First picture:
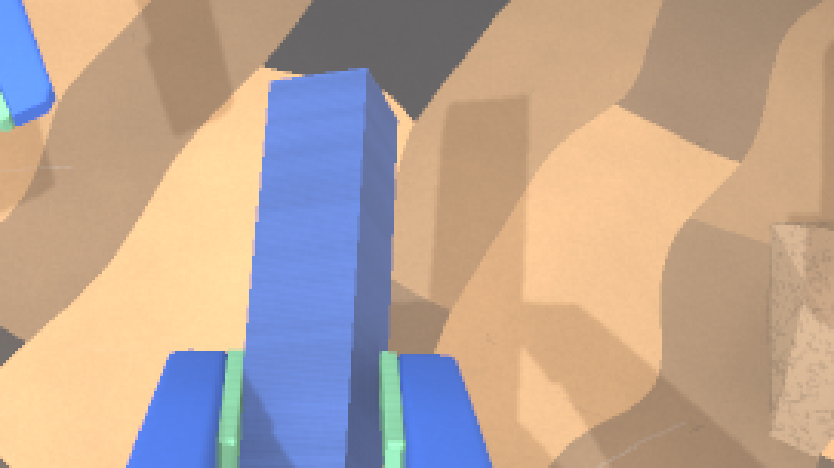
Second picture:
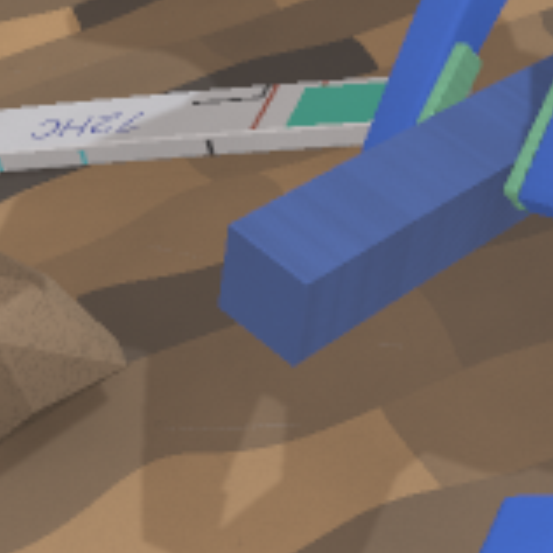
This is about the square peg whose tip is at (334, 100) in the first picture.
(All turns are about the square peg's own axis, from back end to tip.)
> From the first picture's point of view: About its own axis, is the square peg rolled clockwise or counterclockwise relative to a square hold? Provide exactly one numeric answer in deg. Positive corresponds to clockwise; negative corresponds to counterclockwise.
-20
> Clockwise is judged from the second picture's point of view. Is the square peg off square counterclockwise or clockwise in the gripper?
clockwise
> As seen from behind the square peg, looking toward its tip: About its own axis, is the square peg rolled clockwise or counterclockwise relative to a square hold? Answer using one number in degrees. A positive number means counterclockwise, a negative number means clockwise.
20
